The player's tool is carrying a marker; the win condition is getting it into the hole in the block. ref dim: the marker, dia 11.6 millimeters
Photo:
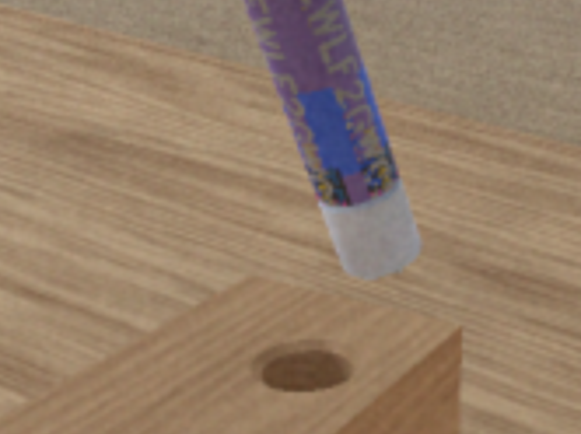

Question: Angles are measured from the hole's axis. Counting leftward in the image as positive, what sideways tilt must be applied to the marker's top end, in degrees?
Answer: -15.8°
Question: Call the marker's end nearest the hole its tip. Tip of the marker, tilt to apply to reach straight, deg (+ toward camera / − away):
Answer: 8.0°
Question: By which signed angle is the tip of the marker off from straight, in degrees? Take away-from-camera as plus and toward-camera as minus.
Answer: +8.0°
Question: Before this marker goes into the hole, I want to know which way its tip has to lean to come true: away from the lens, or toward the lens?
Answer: Toward the lens
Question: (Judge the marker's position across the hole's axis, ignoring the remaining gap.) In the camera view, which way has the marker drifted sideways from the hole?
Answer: To the right
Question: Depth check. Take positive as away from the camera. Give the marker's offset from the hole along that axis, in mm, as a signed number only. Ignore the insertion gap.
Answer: +6
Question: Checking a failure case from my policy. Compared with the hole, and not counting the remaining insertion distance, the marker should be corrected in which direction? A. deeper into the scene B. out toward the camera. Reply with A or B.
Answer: B
